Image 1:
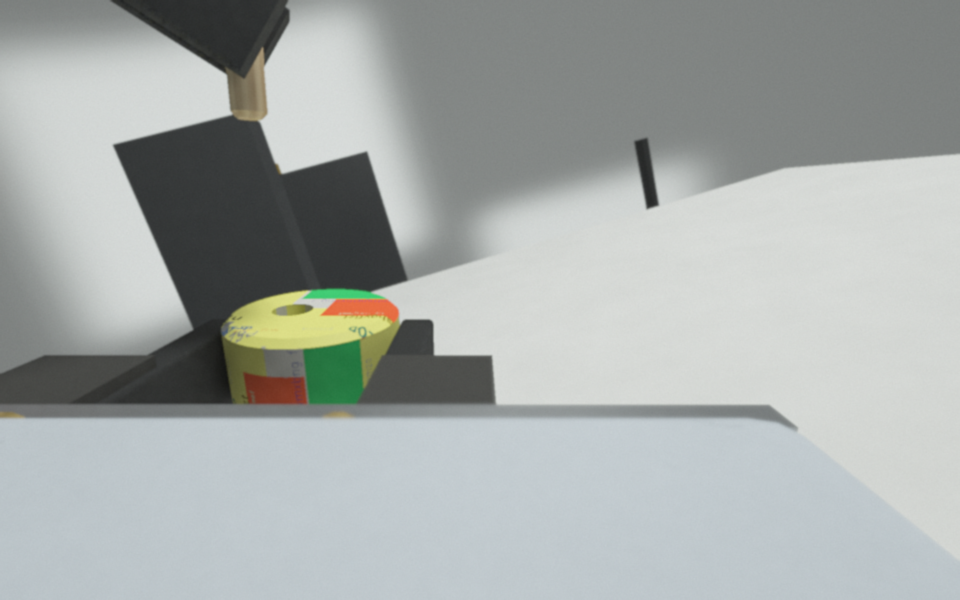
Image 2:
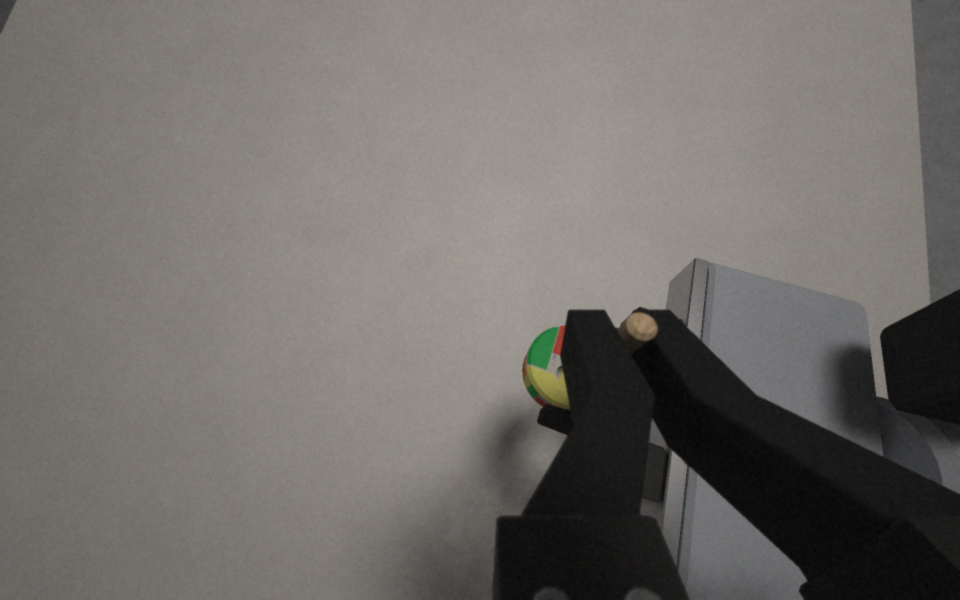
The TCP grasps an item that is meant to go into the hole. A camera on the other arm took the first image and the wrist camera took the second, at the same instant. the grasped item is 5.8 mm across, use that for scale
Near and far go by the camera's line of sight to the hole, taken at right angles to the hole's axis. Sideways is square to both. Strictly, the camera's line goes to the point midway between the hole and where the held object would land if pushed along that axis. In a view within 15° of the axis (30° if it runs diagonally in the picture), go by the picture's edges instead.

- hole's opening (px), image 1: (292, 309)
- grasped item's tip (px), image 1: (249, 119)
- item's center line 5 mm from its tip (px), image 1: (247, 87)
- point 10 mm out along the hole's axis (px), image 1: (287, 258)
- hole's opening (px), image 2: (566, 374)
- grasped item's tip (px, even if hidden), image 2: (601, 362)
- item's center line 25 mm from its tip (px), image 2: (637, 330)
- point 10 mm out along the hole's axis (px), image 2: (573, 369)
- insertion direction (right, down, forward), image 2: [0.00, 0.41, 0.91]
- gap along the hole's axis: 34.2 mm
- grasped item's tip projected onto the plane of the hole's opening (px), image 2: (569, 383)
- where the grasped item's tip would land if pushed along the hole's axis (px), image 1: (274, 312)

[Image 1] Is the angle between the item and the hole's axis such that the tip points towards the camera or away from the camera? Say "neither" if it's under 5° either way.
neither

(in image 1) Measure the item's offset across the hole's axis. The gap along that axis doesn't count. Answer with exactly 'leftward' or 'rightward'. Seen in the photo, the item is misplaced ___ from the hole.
leftward

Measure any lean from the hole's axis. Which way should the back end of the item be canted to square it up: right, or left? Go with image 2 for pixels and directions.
It should be canted right.

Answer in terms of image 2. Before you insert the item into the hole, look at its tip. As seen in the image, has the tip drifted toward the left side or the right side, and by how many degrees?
The right side, 3 degrees
